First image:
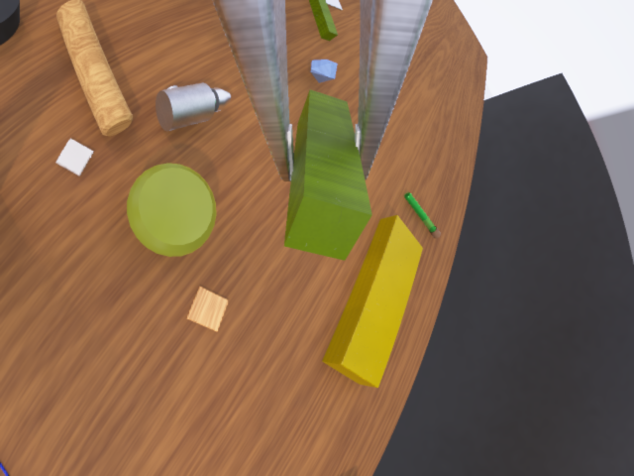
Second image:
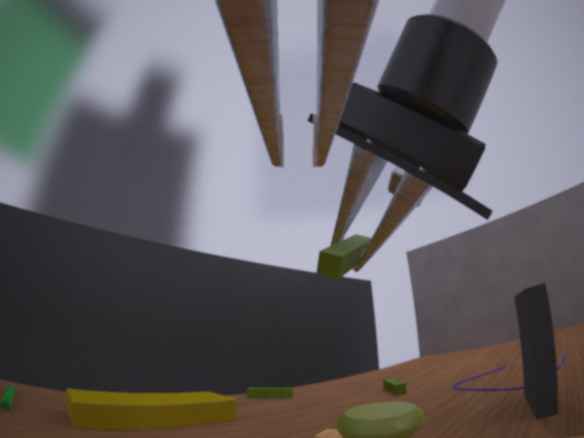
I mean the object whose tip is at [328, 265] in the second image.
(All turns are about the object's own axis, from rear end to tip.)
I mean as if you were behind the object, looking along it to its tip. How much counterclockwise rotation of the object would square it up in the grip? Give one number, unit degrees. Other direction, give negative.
20
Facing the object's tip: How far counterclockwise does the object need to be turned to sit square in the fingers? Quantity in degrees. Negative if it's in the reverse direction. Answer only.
-20
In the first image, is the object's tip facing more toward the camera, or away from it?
Away
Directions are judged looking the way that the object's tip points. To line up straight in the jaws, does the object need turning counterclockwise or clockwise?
Counterclockwise
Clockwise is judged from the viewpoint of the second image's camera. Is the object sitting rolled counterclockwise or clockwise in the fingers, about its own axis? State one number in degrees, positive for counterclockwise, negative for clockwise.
20
